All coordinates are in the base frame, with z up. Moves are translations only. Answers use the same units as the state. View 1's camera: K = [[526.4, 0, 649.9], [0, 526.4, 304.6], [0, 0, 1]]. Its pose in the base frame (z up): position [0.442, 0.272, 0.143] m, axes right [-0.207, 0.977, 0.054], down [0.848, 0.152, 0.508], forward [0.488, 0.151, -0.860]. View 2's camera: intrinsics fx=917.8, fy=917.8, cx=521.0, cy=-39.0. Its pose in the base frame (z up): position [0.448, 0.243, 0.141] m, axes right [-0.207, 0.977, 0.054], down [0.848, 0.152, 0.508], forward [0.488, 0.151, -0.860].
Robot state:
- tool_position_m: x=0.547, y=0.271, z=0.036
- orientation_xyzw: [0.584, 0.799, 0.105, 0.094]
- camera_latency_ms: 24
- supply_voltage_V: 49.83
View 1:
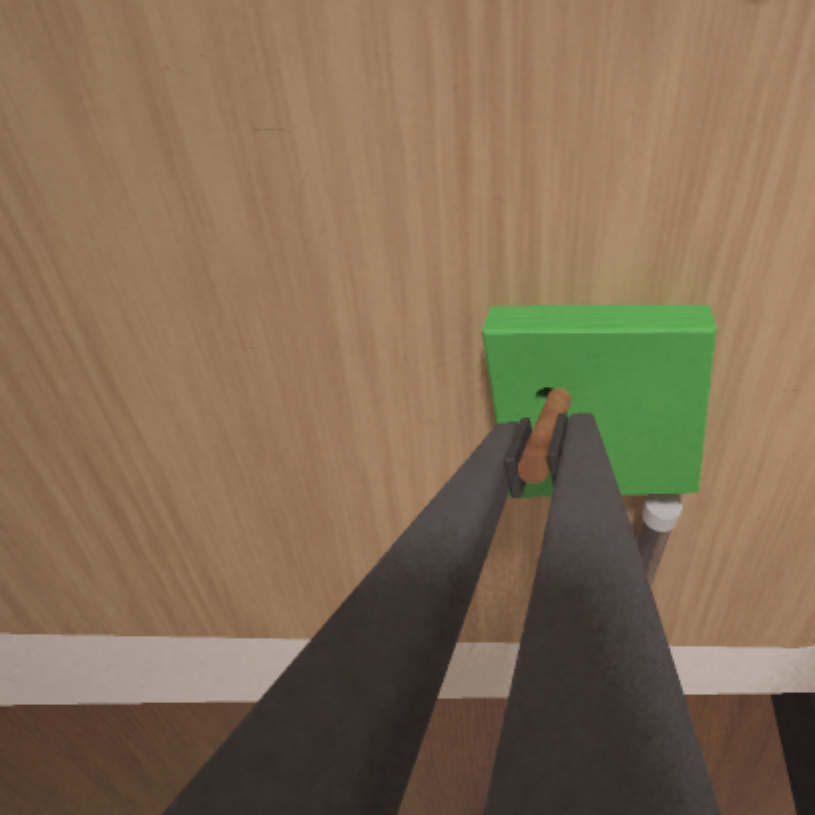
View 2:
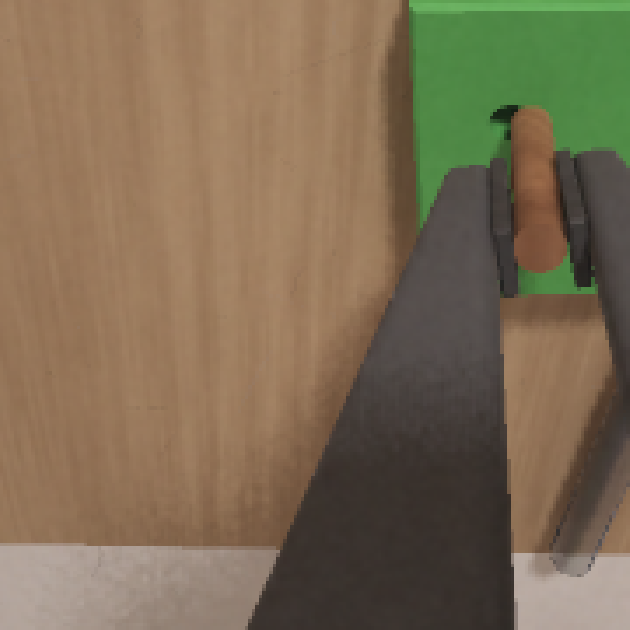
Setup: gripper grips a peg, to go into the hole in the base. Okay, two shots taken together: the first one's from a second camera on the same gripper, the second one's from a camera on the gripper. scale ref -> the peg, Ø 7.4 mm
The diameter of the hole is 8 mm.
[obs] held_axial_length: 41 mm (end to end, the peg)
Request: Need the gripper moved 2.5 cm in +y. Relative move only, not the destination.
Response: x=0.000, y=0.025, z=0.000
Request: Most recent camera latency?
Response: 24 ms
